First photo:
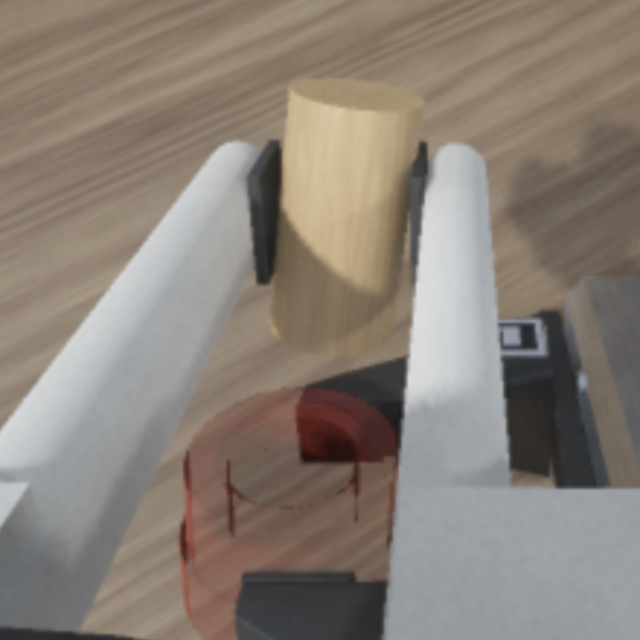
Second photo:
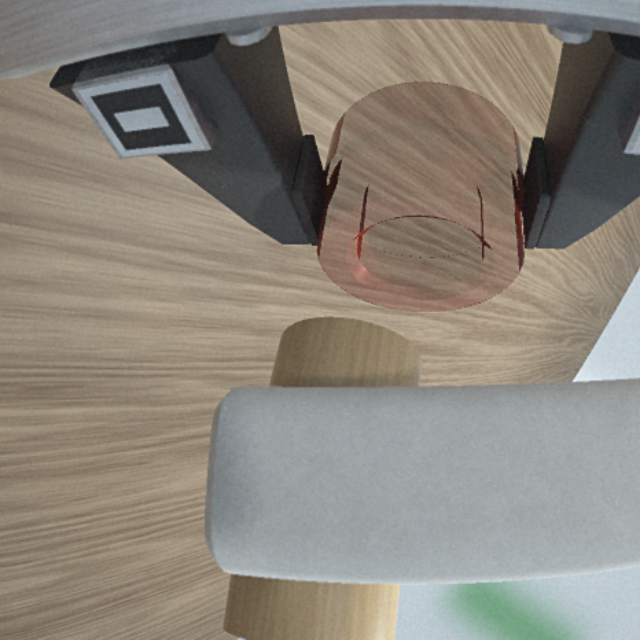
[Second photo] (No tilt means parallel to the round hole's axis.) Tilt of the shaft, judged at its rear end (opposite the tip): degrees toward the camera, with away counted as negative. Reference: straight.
4°

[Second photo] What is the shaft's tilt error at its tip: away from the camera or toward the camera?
The tip is off by 4° away from the camera.

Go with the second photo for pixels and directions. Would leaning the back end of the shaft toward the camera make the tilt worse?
Yes

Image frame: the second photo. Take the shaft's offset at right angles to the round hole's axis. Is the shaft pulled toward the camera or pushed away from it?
pulled

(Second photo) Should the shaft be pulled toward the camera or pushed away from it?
pushed

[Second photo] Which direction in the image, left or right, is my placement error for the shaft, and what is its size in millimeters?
Left, 11.5 mm

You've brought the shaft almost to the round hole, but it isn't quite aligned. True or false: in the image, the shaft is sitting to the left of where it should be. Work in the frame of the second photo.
True

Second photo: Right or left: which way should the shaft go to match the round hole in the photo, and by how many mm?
Right, 11.5 mm

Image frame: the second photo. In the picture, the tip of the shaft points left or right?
right

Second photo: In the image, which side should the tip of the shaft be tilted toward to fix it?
Left
